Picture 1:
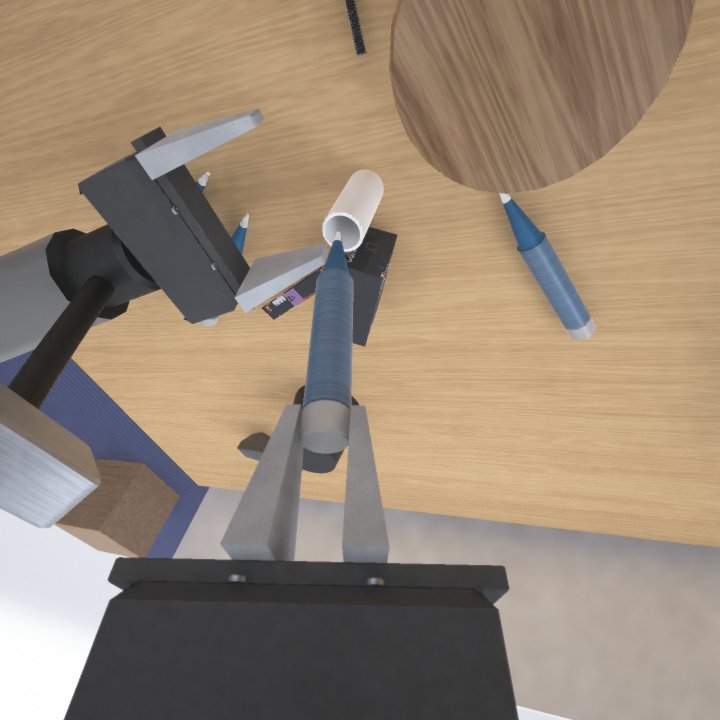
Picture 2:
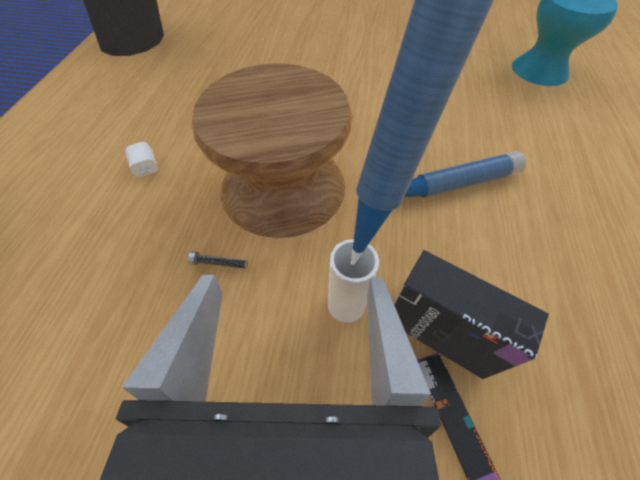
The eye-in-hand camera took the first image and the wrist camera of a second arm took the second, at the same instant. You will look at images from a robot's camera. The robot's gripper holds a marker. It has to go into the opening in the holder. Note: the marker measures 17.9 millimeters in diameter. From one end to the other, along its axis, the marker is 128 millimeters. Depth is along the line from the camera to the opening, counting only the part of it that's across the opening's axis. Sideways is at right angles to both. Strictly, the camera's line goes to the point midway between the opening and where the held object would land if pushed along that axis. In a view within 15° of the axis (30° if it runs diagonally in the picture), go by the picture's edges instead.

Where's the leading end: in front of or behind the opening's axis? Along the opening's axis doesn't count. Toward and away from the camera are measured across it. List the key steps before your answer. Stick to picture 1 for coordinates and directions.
Picture 1: leading end at (338, 232), opening at (342, 232)
Picture 2: leading end at (352, 263), opening at (354, 259)
Let g be the gap along the axis, d the offset away from picture 1's camera, and s the offset to the right in picture 1
s ≈ -2.0 mm
In picture 1 it looks 1.0 mm out along the axis: 0.53 g + 0.84 d + 0.01 s = 1.0
In picture 2 it looks -1.8 mm out along the axis: 0.49 g - 0.54 d + 0.68 s = -1.8
Solving: g = 0.3 mm, d = 1.1 mm
Answer: behind
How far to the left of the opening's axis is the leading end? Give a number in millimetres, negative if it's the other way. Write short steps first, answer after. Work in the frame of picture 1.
Leading end at (338, 232), opening at (342, 232)
Gap along the axis ≈ 0.3 mm
Pushed straight in, it lands at (338, 232)
Its miss has a component of 3.7 px to the left
Scale that way ≈ 1.85 px/mm
Offset = 3.7 / 1.85 = 2.0 mm
Answer: 2.0
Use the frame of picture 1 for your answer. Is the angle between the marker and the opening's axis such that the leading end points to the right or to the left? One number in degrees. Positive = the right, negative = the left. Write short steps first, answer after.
Leading end at (338, 232)
50 mm back along its center line: (334, 293)
If it were straight, that would be at (309, 284)
The difference has a component of 25.5 px to the right
At about 2.16 px/mm, that's 25.5 / 2.16 = 11.8 mm
Its back end leans asin(11.8 / 50) = 14° that way, so its leading end points to the left
Answer: -14
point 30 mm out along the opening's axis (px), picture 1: (326, 262)
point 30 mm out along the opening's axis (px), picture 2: (361, 224)
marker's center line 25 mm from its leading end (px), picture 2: (366, 226)
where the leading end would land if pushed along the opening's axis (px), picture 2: (352, 263)
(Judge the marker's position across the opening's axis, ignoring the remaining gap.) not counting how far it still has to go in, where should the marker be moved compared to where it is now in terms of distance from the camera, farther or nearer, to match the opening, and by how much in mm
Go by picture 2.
farther, 2.2 mm
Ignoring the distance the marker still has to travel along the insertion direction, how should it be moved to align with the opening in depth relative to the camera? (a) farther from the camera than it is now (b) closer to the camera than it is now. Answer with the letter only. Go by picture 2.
a
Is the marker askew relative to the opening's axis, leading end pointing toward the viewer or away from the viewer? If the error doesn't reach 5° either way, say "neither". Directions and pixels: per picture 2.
toward
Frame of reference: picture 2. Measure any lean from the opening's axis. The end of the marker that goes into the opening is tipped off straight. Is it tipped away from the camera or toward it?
toward
